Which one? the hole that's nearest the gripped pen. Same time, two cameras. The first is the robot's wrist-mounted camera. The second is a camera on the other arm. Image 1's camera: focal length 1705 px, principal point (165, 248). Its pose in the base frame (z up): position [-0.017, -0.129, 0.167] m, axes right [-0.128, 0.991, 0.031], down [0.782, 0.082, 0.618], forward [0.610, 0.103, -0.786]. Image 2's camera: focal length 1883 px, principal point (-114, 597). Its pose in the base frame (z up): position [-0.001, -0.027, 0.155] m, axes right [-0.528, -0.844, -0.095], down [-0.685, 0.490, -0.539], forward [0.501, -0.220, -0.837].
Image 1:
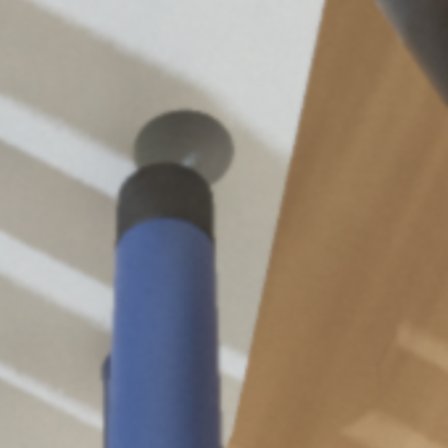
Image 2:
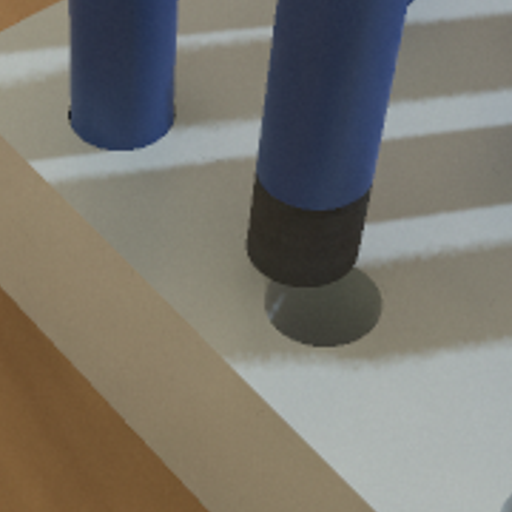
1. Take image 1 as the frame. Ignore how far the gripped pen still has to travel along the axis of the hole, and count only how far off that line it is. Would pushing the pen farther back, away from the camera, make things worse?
Yes
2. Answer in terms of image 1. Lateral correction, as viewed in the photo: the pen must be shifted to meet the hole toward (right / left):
Right
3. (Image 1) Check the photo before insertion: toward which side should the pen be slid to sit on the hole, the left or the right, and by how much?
The right, 2.1 mm
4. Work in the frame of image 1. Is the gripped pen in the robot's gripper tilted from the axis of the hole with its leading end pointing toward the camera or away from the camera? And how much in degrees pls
0 degrees
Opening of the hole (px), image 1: (183, 152)
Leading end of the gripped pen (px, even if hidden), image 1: (165, 196)
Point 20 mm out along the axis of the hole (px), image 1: (191, 275)
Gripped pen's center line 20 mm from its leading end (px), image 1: (165, 321)
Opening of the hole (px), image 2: (322, 302)
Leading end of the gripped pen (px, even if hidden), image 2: (301, 254)
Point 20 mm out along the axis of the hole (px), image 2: (347, 137)
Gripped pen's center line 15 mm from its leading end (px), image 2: (321, 128)
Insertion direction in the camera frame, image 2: [0.09, 0.54, 0.84]
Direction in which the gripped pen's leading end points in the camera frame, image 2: [0.07, 0.55, 0.83]
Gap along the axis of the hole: 1.3 mm
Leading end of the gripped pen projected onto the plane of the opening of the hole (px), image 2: (299, 264)
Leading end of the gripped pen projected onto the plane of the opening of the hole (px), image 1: (164, 189)
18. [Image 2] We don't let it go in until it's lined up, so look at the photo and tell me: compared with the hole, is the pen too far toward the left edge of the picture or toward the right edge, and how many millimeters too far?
Toward the left edge, 2.5 mm
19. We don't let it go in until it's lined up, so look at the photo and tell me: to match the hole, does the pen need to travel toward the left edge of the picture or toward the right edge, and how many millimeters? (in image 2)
Toward the right edge, 2.5 mm
